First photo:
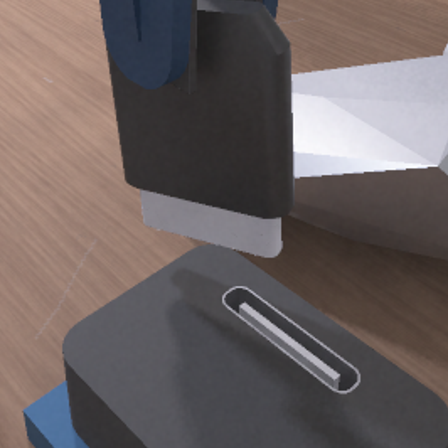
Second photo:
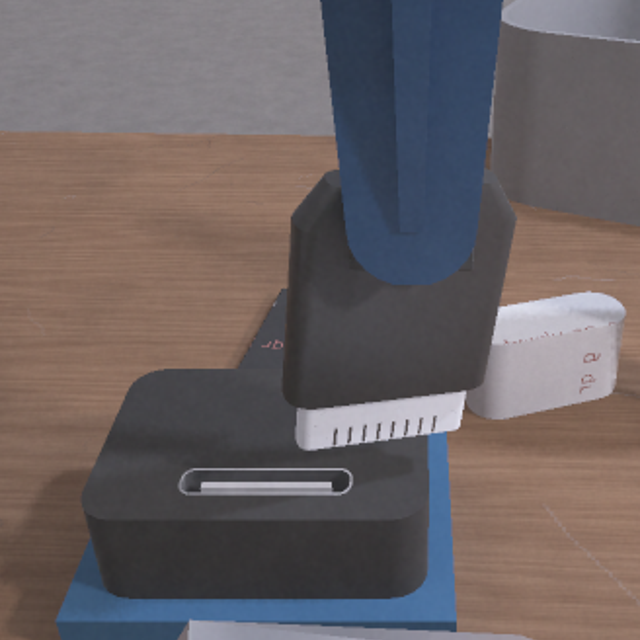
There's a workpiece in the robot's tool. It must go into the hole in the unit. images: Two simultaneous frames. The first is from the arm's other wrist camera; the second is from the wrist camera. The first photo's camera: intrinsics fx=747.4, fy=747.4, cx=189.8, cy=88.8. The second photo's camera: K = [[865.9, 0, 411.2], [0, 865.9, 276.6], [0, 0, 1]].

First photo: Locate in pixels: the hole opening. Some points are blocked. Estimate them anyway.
(287, 335)

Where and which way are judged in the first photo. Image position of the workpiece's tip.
(210, 234)

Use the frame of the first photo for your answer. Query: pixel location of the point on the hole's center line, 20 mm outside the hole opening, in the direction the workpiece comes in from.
(295, 250)

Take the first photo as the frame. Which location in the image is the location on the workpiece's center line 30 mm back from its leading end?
(197, 88)

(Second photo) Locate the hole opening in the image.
(265, 481)

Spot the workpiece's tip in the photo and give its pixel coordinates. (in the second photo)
(379, 431)

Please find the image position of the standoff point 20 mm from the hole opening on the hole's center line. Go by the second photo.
(255, 386)

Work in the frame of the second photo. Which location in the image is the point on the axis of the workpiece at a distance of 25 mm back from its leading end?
(396, 301)

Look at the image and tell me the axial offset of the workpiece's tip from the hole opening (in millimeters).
11 mm

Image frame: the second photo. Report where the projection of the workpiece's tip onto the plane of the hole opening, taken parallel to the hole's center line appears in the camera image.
(380, 480)

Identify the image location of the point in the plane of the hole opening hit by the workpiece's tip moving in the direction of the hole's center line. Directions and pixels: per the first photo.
(209, 277)

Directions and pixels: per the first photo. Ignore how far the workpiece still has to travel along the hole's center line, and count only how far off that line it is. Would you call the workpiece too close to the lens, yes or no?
No

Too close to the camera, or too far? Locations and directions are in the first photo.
Too far.

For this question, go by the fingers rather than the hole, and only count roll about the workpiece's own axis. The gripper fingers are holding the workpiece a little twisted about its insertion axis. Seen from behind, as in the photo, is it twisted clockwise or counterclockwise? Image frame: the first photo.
Counterclockwise

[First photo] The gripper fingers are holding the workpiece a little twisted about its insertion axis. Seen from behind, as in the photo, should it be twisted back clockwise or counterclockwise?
Clockwise

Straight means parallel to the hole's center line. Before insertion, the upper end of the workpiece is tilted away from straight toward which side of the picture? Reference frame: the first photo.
Left

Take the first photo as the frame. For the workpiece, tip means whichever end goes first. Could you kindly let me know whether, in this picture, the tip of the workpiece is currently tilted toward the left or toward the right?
The tip is tilted toward the right.

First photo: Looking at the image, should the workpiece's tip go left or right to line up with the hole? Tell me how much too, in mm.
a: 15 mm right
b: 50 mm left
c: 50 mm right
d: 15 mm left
a

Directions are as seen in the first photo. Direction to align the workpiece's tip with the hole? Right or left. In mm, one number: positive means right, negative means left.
15

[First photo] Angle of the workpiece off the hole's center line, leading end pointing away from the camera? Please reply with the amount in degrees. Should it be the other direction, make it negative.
-4

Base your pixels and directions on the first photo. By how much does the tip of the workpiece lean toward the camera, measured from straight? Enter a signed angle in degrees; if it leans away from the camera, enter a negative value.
4°

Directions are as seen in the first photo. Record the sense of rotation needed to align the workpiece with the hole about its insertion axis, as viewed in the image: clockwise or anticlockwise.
clockwise

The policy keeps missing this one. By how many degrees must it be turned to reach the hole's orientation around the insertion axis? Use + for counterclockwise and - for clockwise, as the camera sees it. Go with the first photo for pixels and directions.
-19°
